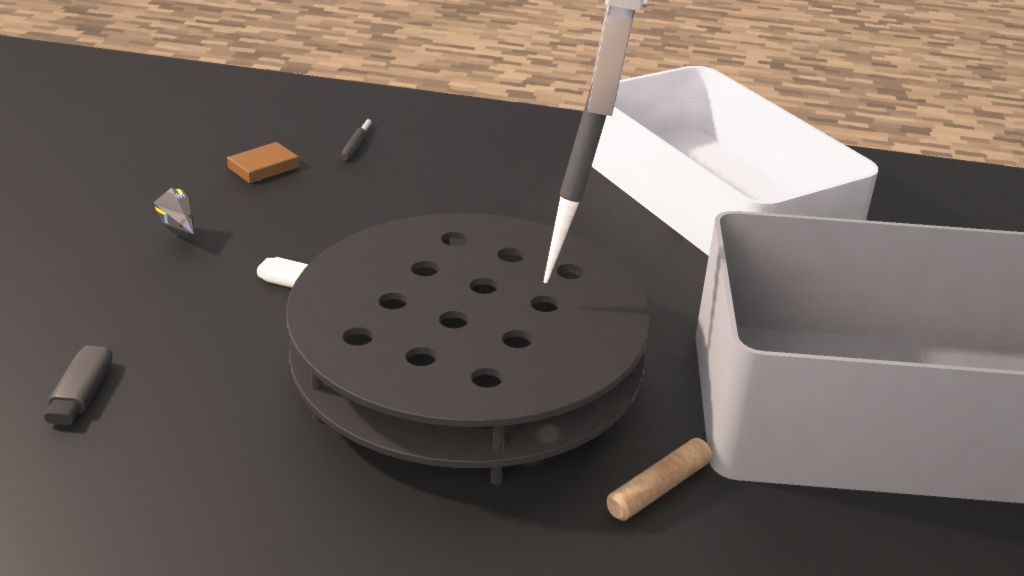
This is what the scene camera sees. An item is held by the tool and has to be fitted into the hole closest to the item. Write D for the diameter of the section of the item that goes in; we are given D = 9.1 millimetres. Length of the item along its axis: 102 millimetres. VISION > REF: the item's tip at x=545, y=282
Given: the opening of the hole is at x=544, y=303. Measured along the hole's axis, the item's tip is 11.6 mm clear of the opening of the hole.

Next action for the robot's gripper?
Swing the item's upper end 12° to the left and 17° nearer to the camera, pivoting on its bottom. Then guide it straight in.
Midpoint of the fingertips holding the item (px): x=600, y=102
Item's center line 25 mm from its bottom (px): x=559, y=233
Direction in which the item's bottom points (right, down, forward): [-0.26, 0.92, 0.28]
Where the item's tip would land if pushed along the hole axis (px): x=544, y=302
